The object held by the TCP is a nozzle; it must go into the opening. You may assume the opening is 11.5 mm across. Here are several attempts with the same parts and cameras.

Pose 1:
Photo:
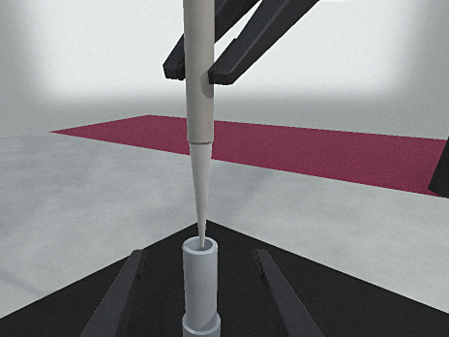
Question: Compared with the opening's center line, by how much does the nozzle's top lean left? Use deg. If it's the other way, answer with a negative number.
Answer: 0
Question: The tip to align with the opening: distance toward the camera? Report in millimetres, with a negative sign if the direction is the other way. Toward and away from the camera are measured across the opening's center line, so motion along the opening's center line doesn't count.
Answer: -4.8
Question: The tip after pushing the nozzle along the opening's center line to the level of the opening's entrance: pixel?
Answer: x=202, y=250

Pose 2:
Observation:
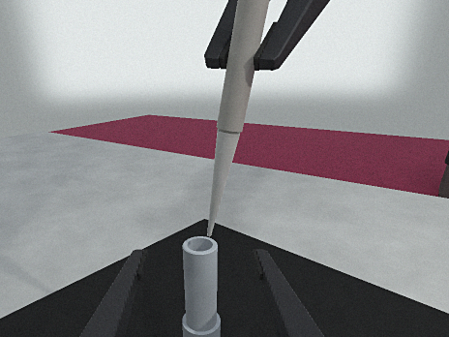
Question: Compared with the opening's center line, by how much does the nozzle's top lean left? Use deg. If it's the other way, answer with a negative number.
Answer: -10
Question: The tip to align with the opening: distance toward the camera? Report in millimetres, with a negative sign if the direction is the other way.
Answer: -2.6
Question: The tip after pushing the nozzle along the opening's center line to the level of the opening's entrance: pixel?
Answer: x=209, y=247

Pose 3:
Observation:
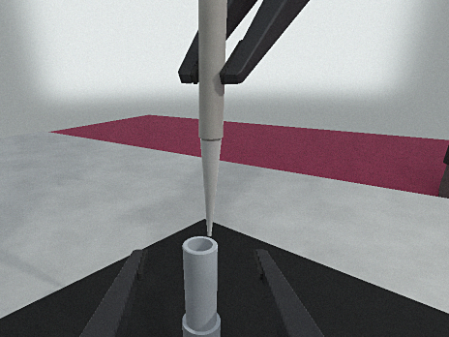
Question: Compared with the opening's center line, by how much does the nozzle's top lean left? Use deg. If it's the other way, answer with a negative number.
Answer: -1
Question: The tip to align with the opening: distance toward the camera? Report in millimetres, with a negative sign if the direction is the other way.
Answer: 6.9
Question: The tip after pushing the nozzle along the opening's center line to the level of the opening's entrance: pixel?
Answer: x=209, y=236

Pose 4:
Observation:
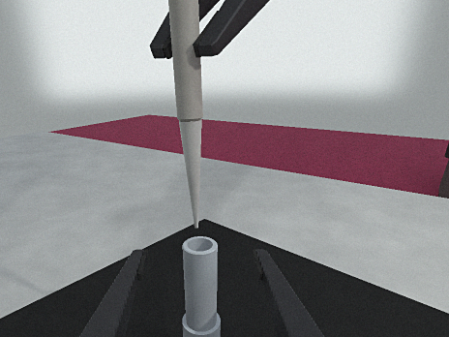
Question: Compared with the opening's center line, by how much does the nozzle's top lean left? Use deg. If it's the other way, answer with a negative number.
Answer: 2
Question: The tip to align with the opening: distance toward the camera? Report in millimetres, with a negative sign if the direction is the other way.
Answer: -1.0
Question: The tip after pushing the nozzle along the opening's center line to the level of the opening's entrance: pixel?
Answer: x=196, y=245

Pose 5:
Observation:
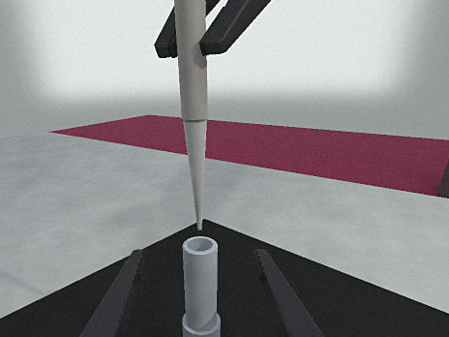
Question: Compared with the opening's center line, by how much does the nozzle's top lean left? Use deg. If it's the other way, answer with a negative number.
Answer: 1
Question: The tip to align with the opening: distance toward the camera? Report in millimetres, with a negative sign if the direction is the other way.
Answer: -3.2
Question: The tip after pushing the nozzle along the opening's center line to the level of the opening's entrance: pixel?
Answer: x=200, y=248

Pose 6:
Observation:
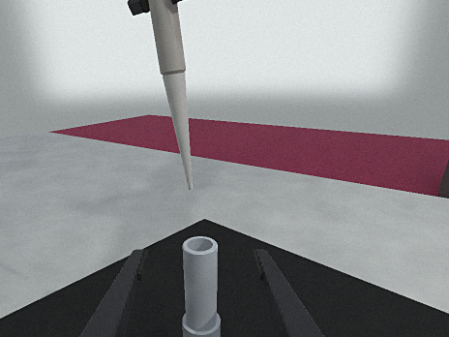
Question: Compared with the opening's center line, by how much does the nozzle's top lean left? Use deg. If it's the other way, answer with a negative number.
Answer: 6
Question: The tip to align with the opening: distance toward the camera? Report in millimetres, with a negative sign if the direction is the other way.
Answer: 4.5
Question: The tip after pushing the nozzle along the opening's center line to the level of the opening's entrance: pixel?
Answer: x=192, y=239

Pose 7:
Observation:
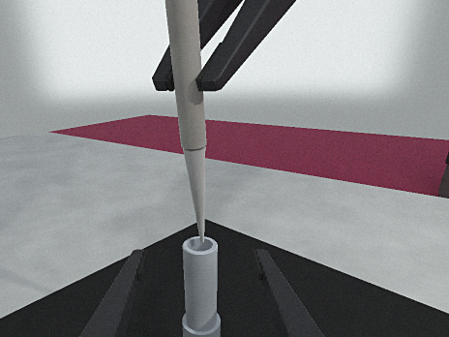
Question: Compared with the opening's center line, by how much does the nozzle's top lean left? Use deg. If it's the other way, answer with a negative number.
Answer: 3
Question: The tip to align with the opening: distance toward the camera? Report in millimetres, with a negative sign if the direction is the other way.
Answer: 2.0
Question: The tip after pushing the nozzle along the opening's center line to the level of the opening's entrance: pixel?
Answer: x=202, y=242
